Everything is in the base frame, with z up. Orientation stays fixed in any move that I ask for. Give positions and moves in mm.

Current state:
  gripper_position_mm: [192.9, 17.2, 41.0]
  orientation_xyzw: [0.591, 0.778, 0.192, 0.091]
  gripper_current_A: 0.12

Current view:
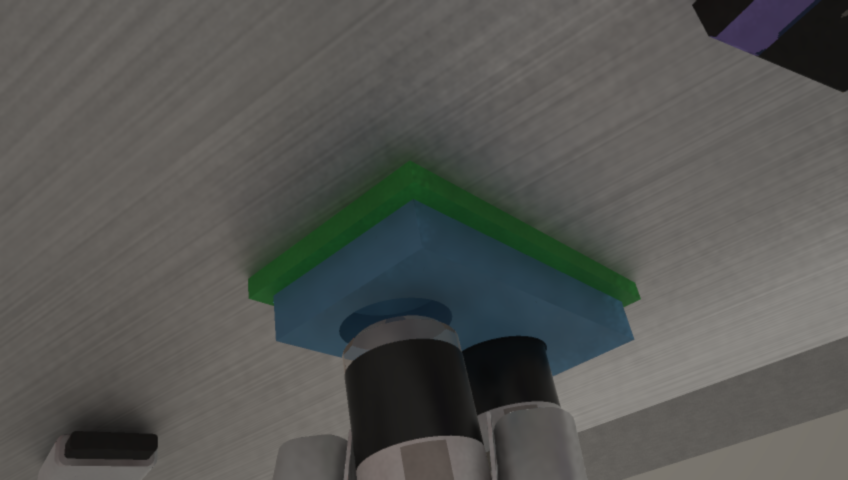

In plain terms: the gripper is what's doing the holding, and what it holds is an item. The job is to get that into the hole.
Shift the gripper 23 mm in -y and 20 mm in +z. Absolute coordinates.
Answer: [192.9, -5.8, 61.0]
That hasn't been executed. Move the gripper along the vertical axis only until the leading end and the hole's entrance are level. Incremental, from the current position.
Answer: [0.0, 0.0, -7.3]
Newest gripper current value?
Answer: 0.12 A
